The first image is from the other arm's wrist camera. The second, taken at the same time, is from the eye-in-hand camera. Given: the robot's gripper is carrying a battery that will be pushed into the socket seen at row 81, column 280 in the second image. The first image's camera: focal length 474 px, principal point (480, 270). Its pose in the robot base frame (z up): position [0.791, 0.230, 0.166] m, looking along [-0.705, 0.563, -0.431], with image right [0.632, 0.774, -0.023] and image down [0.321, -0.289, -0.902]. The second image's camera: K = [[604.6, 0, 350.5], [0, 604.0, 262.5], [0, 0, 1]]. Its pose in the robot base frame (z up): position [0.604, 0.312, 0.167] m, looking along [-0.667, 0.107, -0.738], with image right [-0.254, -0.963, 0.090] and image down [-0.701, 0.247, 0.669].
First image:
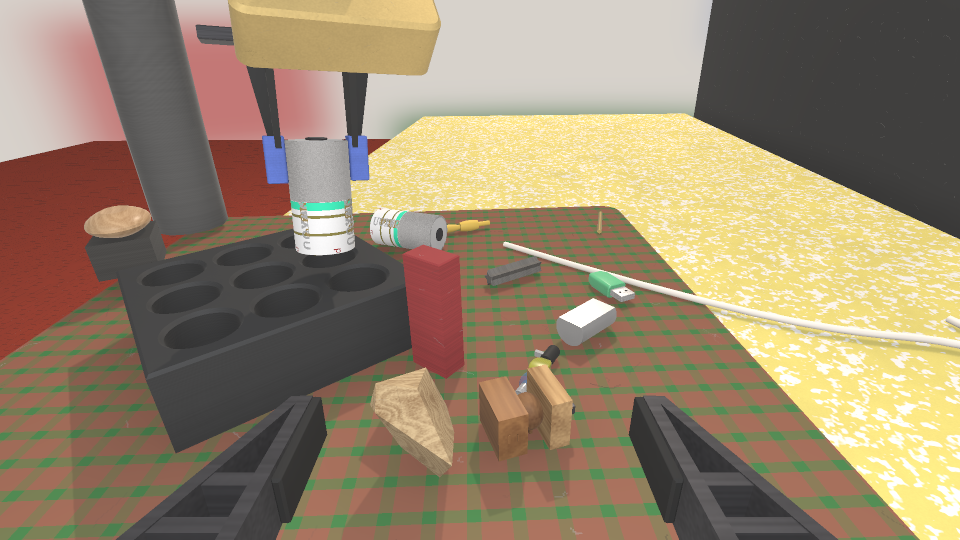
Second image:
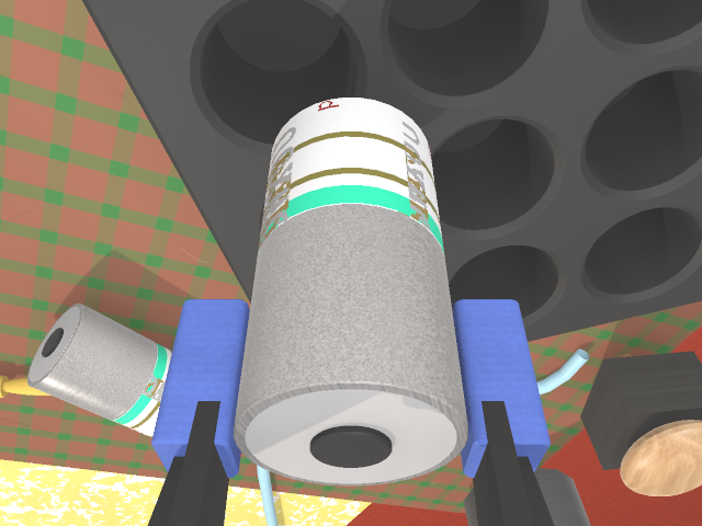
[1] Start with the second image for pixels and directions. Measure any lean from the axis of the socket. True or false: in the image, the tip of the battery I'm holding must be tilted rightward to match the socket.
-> False

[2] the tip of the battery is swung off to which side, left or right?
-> right
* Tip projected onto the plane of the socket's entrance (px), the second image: (344, 124)
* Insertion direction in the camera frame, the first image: [0.02, 0.90, 0.43]

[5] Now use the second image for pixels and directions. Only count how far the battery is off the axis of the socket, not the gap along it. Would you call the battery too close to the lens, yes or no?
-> No

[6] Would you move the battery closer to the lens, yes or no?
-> Yes
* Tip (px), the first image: (326, 248)
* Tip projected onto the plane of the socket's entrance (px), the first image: (330, 274)
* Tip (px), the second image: (351, 164)
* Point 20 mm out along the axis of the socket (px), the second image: (280, 128)
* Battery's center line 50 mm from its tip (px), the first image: (318, 160)

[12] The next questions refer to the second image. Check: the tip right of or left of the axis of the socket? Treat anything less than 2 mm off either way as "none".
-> Right

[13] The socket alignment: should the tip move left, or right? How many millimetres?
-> Left, 13.3 mm
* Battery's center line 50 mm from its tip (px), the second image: (351, 375)
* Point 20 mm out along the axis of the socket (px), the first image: (352, 245)
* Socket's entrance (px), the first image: (357, 276)

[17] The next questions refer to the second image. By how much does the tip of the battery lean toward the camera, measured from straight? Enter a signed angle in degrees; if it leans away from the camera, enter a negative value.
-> 6°

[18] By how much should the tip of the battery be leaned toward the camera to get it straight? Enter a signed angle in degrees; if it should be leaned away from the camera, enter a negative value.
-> -6°

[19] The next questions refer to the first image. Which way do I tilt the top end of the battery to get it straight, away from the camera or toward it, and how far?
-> Toward the camera, 7 degrees

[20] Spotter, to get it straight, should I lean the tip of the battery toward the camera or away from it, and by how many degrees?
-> Away from the camera, 7°

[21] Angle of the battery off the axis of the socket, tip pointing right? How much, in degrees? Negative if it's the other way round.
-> -4

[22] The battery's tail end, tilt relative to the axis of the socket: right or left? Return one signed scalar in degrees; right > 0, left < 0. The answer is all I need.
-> 4
